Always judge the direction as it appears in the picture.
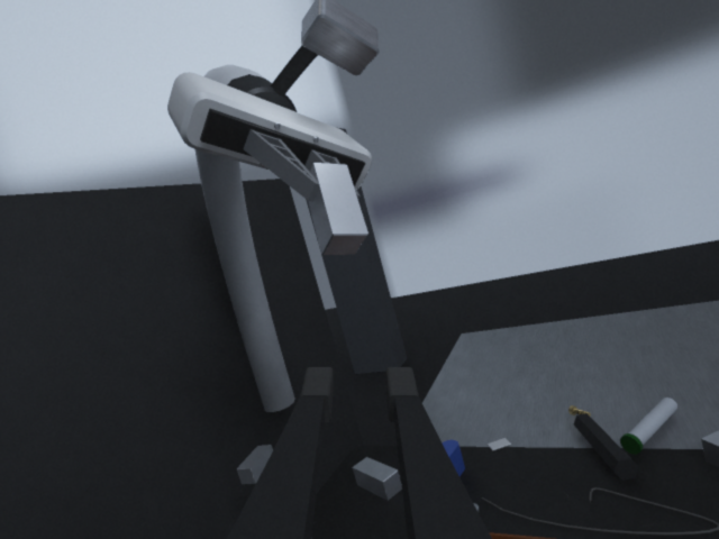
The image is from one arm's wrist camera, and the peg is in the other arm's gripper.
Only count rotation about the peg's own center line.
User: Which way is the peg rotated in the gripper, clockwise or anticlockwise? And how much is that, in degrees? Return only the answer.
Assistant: anticlockwise, 15.8°

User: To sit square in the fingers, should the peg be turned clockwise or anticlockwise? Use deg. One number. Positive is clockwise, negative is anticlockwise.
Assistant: 15.8
